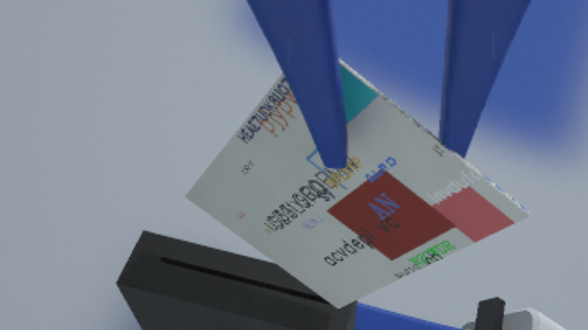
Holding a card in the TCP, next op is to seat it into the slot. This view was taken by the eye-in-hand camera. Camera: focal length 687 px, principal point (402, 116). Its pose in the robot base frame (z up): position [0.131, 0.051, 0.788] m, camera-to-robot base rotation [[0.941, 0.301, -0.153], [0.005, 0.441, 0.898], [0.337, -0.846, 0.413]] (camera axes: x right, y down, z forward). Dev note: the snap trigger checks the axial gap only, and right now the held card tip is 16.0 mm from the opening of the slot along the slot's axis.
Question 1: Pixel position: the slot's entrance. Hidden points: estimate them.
(246, 280)
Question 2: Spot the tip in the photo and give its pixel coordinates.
(263, 253)
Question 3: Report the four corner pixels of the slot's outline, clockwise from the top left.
(163, 256), (334, 300), (332, 305), (160, 261)
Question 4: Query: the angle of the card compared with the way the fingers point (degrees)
32°
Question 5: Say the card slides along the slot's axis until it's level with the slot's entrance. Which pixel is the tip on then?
(267, 277)
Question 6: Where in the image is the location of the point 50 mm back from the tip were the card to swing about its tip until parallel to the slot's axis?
(249, 153)
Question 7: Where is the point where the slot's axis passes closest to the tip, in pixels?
(242, 257)
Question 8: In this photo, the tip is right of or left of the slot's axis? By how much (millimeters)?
right, 6.0 mm
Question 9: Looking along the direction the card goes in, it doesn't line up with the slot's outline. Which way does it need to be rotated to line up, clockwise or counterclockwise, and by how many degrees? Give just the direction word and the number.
counterclockwise 12
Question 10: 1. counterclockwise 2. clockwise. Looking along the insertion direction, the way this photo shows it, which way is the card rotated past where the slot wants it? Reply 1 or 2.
2
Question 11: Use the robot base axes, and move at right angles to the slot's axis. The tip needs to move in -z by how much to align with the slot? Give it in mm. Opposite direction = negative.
3.2
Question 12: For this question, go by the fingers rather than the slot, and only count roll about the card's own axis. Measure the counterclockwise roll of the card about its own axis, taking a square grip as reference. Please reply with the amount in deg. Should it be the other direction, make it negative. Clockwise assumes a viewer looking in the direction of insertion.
-29
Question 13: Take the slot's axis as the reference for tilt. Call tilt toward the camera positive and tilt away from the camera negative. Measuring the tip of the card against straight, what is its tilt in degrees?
-15°
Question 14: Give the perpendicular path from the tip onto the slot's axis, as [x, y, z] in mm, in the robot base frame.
[-5.0, -0.9, -3.2]
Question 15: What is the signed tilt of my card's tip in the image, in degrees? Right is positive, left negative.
-22°
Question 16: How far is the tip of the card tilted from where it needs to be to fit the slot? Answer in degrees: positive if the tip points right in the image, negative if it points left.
-22°
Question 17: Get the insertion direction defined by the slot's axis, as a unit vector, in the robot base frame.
[-0.03, 0.98, -0.22]
